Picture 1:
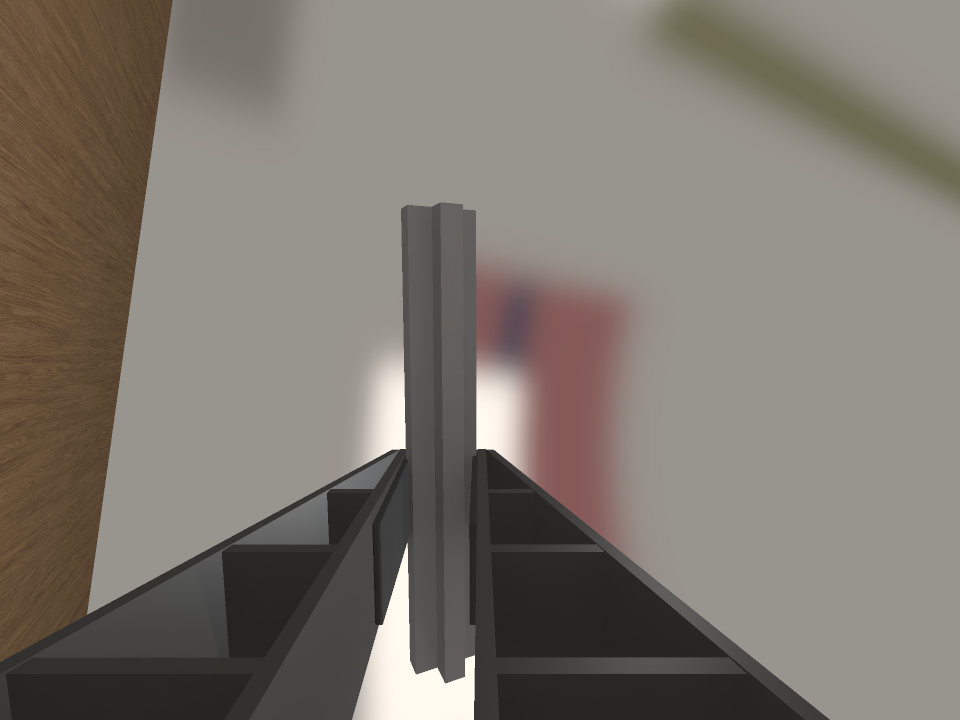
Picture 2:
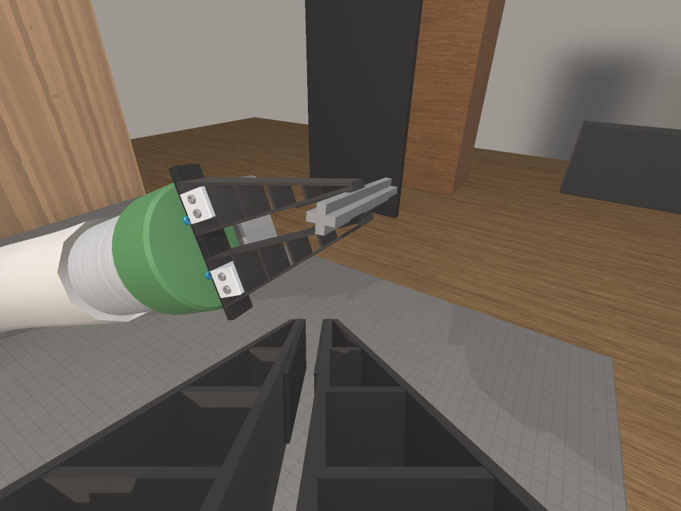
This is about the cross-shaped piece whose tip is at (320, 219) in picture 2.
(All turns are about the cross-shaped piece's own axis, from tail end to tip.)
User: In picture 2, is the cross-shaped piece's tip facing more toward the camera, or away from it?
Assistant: Toward
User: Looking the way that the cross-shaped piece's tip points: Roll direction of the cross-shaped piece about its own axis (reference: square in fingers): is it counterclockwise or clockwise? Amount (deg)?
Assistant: Counterclockwise, 24.4 degrees
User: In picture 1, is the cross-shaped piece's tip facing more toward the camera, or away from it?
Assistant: Away
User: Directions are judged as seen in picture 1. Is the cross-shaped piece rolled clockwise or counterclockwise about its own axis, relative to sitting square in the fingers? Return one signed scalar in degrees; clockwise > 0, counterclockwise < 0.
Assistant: -24.4
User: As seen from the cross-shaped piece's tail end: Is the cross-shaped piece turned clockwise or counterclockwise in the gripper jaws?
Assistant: Counterclockwise
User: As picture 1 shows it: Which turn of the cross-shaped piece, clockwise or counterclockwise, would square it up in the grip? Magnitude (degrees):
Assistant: Clockwise, 24.4 degrees
